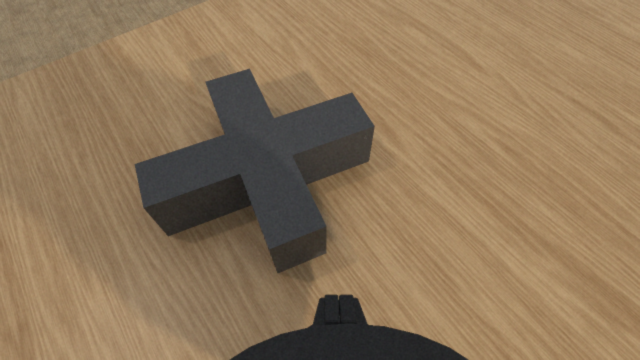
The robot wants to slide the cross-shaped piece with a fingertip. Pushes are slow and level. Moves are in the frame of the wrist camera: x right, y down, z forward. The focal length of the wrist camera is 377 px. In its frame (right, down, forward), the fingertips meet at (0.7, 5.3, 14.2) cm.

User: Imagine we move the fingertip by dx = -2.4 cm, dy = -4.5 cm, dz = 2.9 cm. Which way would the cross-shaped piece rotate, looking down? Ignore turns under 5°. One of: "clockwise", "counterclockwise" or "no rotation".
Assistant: no rotation

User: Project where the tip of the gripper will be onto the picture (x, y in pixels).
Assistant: (281, 197)

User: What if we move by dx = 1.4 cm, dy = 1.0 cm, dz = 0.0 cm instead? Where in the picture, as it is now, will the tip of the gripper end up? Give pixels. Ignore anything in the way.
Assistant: (375, 346)

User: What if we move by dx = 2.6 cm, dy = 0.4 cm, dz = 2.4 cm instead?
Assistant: (395, 307)
